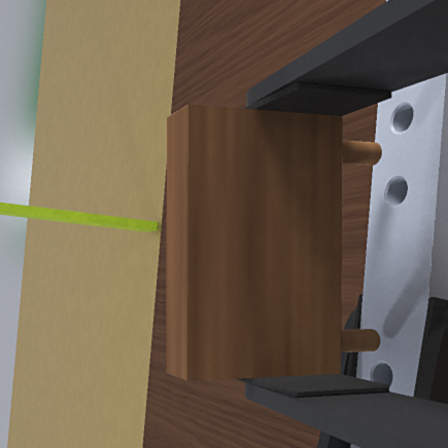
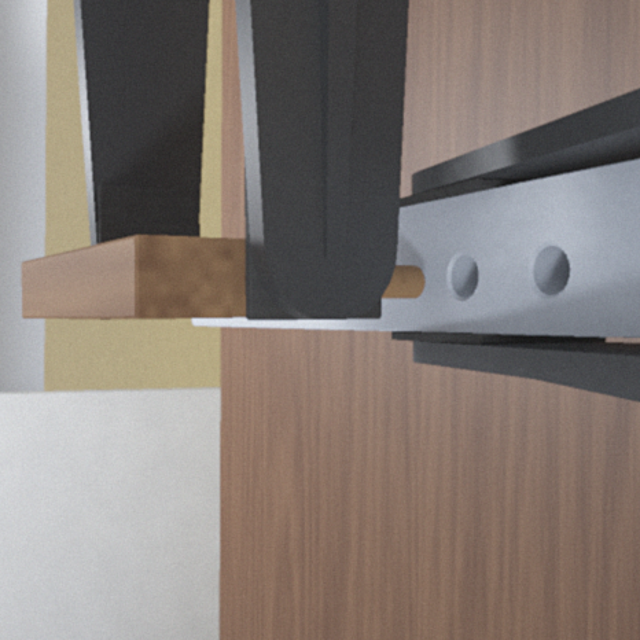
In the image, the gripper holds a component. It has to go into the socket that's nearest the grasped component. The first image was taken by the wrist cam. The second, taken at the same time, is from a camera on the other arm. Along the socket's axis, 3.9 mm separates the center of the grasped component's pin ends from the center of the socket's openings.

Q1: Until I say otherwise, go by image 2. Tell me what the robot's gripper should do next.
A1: Tilt the component's back end 5° away from the camera, pivoting on its leading end. Move the component 0.8 mm up in the image and 8.0 mm towards the camera. Then push it straight in.
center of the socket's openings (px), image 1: (388, 283)
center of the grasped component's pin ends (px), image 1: (375, 247)
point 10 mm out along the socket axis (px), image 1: (351, 280)
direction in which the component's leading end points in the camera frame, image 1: [0.96, 0.00, 0.27]
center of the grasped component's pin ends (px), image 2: (336, 286)
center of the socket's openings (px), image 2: (380, 281)
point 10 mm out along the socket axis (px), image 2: (328, 281)
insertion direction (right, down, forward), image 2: [0.93, -0.01, 0.36]
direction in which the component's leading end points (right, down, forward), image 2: [0.90, -0.01, 0.44]
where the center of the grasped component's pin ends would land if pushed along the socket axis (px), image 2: (355, 286)
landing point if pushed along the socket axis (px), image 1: (389, 248)
